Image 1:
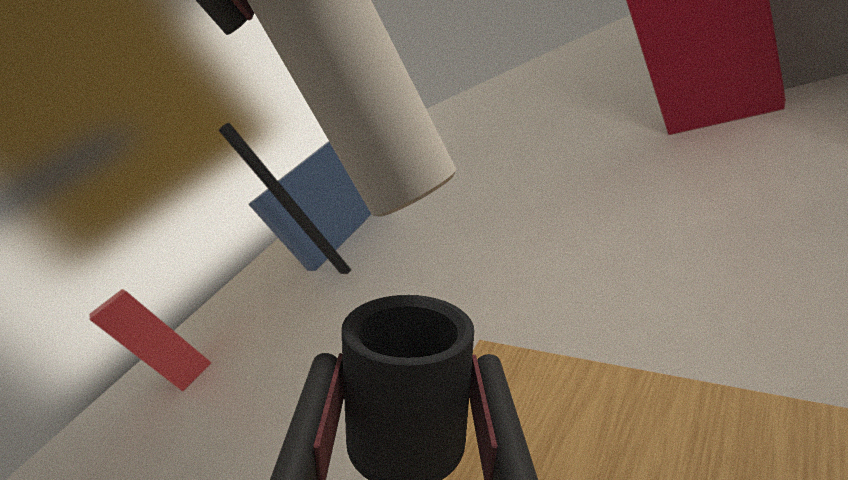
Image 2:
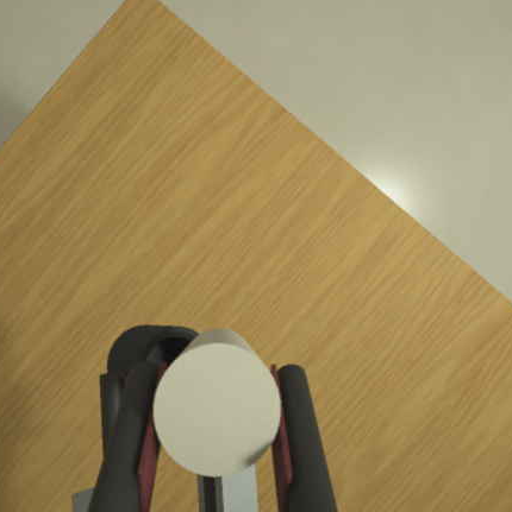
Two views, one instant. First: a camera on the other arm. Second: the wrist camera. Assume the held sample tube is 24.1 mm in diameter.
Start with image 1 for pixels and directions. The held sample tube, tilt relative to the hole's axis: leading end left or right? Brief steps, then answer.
Leading end at (415, 194)
30 mm back along its center line: (354, 83)
If it were straight, that would be at (418, 66)
The difference has a component of 64.0 px left
At about 4.31 px/mm, that's 64.0 / 4.31 = 14.8 mm
Its tail end leans asin(14.8 / 30) = 30° that way, so its leading end points right
Final answer: Right
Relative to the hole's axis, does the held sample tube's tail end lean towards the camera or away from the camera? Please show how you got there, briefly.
If it were straight, the held sample tube would be seen about 78° from end-on
It's seen about 82° from end-on
Its tail end leans 82 - 78 = 4° away from the camera, so its leading end points towards the camera
Final answer: Away
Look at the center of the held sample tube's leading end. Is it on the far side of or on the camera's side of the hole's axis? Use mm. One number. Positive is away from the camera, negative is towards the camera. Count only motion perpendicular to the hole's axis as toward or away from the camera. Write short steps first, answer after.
Image 1: leading end at (415, 194), hole at (408, 323)
Image 2: leading end at (218, 363), hole at (176, 370)
Let g be the gap along the axis, d the offset away from image 1's camera, and s the offset to the right in image 1
s ≈ 1.2 mm
In image 1 it looks 31.9 mm out along the axis: 0.86 g + 0.51 d = 31.9
In image 2 it looks -5.5 mm across the axis (down is positive): -0.93 d - 0.37 s = -5.5
Solving: g = 33.9 mm, d = 5.4 mm
Final answer: 5.4
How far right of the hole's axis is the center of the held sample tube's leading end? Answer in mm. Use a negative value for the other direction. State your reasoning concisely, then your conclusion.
Leading end at (415, 194), hole at (408, 323)
Gap along the axis ≈ 33.8 mm
Pushed straight in, it lands at (412, 313)
Its miss has a component of 4.2 px right
Scale that way ≈ 3.65 px/mm
Offset = 4.2 / 3.65 = 1.2 mm
Final answer: 1.2
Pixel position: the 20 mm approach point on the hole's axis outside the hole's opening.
(409, 253)
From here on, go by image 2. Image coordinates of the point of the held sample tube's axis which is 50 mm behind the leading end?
(218, 386)
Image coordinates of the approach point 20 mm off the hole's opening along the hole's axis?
(199, 375)
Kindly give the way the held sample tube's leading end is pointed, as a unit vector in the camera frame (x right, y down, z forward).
[-0.04, 0.18, 0.98]
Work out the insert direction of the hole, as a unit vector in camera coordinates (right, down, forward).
[-0.53, 0.16, 0.83]
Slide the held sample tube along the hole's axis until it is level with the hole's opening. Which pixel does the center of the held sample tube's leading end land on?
(178, 355)
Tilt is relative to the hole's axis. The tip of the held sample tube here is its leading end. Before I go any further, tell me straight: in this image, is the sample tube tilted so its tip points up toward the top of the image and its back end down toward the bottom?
Yes
